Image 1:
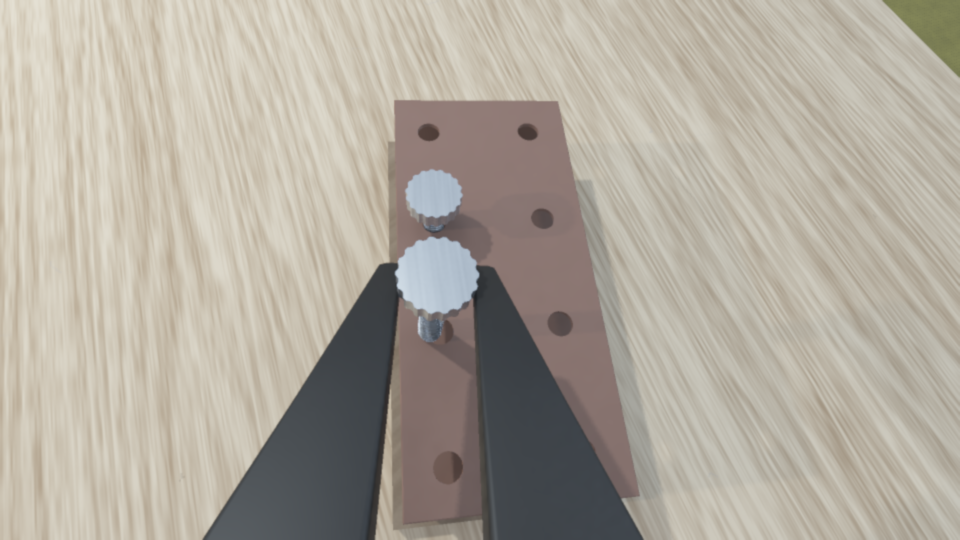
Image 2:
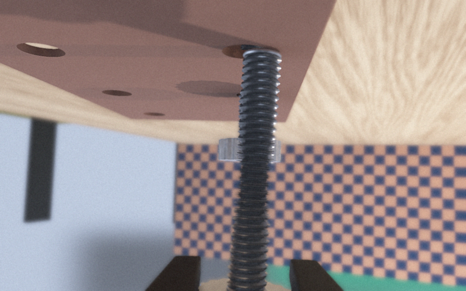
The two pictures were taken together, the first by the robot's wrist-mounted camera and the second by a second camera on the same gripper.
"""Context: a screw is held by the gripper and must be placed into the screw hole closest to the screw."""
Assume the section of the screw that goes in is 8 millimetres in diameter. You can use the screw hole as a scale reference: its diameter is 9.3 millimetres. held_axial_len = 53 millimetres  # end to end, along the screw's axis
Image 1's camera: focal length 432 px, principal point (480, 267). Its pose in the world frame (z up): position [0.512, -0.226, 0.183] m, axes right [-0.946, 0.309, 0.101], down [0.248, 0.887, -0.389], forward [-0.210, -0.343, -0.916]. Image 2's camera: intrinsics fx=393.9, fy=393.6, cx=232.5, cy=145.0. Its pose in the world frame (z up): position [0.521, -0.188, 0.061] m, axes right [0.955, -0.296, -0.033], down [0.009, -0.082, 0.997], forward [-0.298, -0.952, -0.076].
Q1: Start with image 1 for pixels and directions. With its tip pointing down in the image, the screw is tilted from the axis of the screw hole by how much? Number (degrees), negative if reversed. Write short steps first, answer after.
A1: Tip at (430, 331)
50 mm back along its center line: (437, 278)
If it were straight, that would be at (428, 277)
The difference has a component of 0.5 px down in the image
At about 3.93 px/mm, that's 0.5 / 3.93 = 0.1 mm
Its back end leans asin(0.1 / 50) = 0° that way
So: 0
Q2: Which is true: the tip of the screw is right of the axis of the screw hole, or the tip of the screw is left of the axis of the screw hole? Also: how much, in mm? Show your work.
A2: Tip at (430, 331), screw hole at (440, 331)
Gap along the axis ≈ 0.3 mm
Pushed straight in, it lands at (430, 331)
Its miss has a component of 10.3 px left
Scale that way ≈ 2.93 px/mm
Offset = 10.3 / 2.93 = 3.5 mm
So: Left, 3.5 mm
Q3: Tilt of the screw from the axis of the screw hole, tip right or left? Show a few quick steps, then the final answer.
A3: Tip at (430, 331)
50 mm back along its center line: (437, 278)
If it were straight, that would be at (428, 277)
The difference has a component of 8.3 px right
At about 4.25 px/mm, that's 8.3 / 4.25 = 2.0 mm
Its back end leans asin(2.0 / 50) = 2° that way, so its tip points left
So: Left
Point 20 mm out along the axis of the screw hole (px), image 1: (441, 314)
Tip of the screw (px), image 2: (262, 53)
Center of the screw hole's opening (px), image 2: (244, 52)
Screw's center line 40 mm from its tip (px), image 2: (248, 256)
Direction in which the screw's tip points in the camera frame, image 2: [0.07, -0.99, 0.08]
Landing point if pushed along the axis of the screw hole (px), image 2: (262, 52)
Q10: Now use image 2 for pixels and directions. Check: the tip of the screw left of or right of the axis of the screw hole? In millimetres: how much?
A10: Right, 3.5 mm
